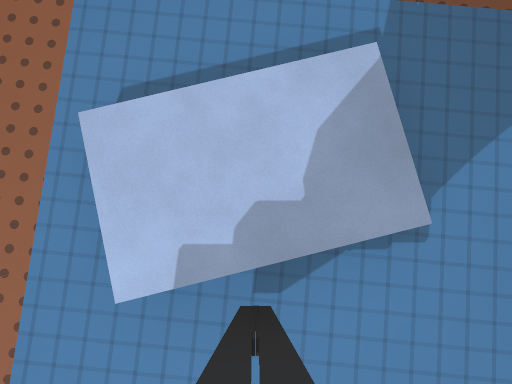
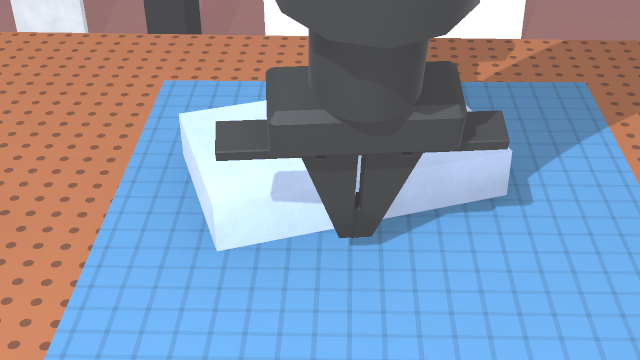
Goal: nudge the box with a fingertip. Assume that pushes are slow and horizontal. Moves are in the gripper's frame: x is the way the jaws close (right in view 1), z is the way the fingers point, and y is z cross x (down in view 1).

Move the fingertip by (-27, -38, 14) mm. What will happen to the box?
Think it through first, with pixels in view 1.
The push goes from (255, 313) to (201, 231).
In view 1, it goes mostly up.
The center of mass is at (252, 171).
The push's line passes left of the center of mass.
Pushing up, left of the center of mass, turns it clockwise.
Answer: It slides, and turns clockwise by about 15° (seen from above).

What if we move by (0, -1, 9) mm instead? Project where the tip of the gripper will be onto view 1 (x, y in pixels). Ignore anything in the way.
(255, 301)
